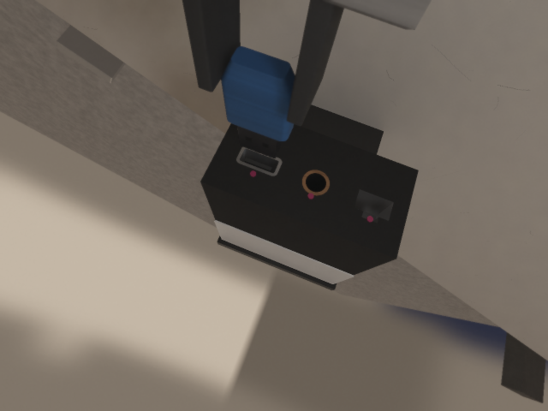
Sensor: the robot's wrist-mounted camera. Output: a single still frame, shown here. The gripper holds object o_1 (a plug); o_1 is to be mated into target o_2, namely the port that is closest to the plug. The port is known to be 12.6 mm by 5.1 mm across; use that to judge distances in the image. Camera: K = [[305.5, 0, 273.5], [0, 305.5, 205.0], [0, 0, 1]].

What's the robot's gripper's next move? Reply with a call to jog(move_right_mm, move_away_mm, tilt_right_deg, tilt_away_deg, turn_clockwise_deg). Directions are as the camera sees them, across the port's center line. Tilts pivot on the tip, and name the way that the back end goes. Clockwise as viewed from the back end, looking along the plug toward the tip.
jog(0.0, -0.2, 1, -2, -1)
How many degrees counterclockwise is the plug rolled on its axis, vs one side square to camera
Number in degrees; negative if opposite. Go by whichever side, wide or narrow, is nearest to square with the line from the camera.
-22
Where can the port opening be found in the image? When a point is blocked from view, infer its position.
(259, 160)
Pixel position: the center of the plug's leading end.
(259, 146)
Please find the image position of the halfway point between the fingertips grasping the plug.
(262, 83)
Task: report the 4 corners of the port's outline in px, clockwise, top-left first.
(245, 148), (279, 161), (273, 173), (239, 160)
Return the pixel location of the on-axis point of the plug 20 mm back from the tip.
(260, 103)
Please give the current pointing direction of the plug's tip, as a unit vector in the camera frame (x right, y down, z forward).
[-0.05, 0.36, 0.93]
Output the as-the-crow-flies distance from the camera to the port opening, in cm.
10.4 cm
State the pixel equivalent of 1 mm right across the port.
3.0
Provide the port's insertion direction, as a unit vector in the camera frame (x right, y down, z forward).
[-0.07, 0.33, 0.94]
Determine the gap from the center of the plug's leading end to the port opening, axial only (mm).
9 mm
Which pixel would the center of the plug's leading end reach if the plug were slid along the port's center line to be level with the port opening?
(259, 160)
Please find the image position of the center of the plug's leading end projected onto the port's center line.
(259, 147)
